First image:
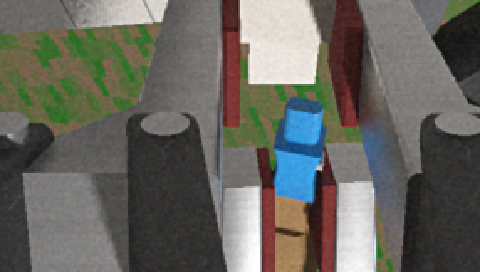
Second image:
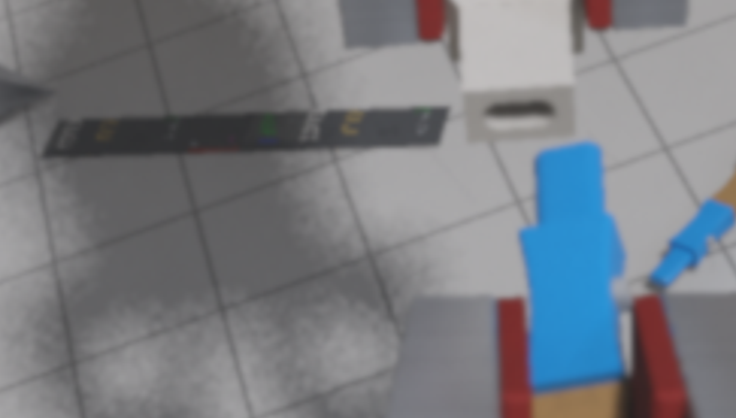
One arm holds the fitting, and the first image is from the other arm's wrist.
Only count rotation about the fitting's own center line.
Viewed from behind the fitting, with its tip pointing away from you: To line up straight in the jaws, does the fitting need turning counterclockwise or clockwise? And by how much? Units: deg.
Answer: Clockwise, 15°

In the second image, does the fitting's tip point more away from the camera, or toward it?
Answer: Away

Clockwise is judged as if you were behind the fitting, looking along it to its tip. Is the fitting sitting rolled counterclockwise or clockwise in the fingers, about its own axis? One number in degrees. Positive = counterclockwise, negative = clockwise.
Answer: +15

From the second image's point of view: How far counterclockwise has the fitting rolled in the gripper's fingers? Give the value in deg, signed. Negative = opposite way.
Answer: +15
